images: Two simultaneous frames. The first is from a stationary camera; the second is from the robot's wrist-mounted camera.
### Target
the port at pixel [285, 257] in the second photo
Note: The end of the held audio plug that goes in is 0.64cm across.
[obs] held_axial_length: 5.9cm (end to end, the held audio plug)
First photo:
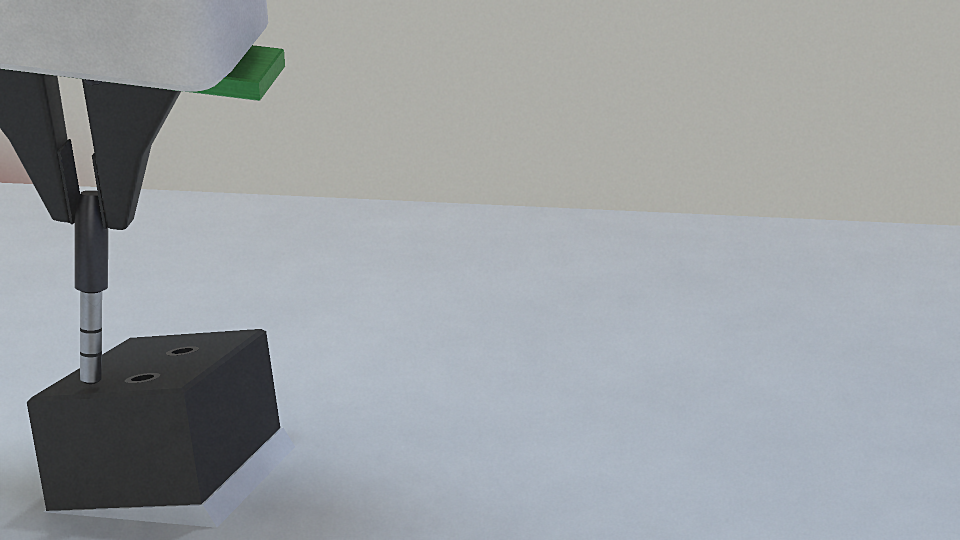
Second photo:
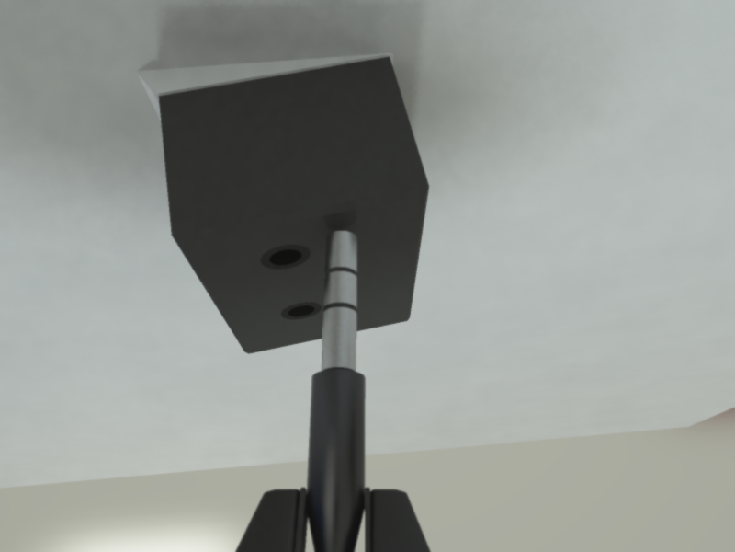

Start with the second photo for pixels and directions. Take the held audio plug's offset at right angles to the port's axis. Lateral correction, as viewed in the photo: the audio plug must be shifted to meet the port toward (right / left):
Left

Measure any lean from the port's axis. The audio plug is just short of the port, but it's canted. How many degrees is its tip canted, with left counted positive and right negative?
-12°

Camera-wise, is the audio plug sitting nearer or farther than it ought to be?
nearer

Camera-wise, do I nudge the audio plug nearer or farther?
farther

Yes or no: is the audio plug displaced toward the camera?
Yes

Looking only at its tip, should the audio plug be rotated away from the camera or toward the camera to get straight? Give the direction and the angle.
Toward the camera, 4°

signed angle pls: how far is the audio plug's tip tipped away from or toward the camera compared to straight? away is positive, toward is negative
+4°
